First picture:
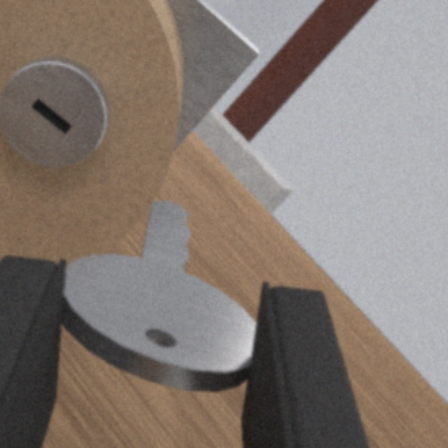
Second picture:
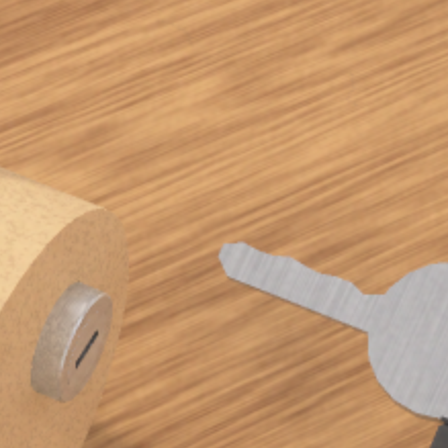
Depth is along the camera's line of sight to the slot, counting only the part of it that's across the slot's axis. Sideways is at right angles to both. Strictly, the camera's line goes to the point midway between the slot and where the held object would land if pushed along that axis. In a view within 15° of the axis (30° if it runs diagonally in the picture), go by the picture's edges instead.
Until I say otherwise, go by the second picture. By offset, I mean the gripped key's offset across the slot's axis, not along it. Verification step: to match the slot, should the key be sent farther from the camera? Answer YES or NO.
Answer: NO
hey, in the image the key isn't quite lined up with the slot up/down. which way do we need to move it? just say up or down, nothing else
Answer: down
